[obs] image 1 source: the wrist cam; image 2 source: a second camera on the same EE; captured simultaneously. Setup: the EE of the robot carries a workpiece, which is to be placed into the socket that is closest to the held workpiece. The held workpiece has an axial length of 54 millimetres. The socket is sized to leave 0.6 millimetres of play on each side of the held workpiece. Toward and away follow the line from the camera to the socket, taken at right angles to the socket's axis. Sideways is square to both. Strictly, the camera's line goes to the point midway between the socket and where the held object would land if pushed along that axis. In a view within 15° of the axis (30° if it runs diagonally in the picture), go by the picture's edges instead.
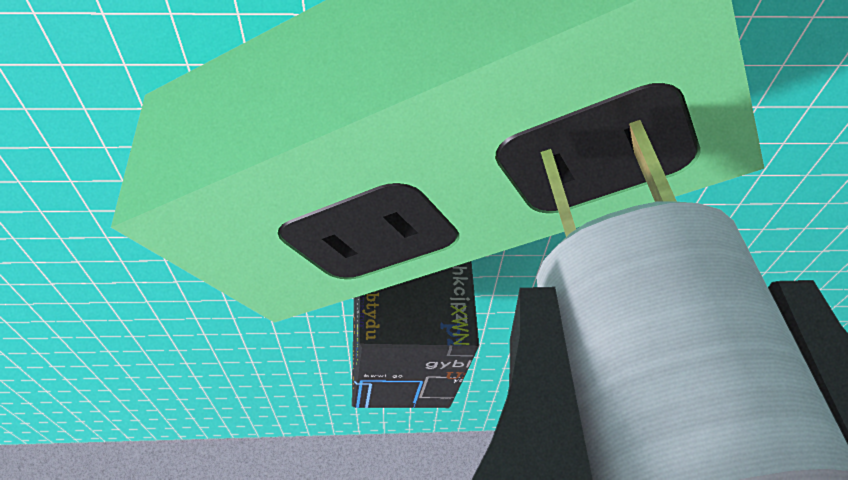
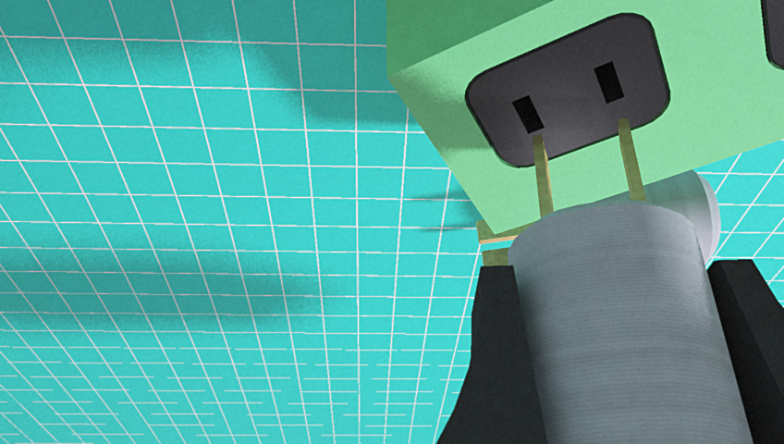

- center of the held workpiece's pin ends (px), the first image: [592, 149]
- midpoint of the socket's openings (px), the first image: [598, 155]
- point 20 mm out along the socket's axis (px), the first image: [624, 267]
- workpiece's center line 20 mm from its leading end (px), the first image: [632, 259]
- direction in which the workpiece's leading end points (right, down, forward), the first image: [-0.10, -0.78, 0.62]
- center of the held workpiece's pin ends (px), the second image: [580, 138]
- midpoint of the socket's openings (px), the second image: [567, 99]
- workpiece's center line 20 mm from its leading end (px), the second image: [598, 246]
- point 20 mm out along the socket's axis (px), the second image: [596, 196]
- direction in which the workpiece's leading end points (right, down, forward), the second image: [0.05, -0.82, 0.57]
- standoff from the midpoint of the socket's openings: 0.003 m
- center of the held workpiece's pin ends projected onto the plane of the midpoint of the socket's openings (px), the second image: [576, 125]
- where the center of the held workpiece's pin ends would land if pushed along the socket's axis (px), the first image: [588, 133]

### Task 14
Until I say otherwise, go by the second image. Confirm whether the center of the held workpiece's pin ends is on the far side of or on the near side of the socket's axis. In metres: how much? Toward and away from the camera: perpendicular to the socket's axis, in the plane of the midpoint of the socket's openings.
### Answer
0.006 m to the far side

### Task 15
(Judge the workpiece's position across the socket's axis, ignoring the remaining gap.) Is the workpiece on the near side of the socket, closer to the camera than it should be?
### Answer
No

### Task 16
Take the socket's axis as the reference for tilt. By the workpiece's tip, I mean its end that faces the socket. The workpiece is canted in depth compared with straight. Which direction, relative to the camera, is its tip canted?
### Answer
Toward the camera

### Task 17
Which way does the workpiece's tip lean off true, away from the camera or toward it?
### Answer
Toward

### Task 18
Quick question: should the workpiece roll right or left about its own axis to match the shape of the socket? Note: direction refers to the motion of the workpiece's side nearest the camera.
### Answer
left

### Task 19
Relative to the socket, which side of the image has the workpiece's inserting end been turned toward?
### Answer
Right

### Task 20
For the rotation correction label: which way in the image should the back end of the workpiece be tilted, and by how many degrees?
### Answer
Right, 5°

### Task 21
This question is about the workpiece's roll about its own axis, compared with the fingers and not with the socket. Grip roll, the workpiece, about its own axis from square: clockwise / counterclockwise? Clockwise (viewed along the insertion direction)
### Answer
counterclockwise

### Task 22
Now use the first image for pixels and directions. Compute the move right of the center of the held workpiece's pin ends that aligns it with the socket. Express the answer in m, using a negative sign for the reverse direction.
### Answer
0.001

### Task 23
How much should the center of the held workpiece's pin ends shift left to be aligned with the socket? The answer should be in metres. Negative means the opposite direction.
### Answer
-0.001

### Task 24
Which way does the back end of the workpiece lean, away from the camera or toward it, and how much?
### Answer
Toward the camera, 4 degrees.
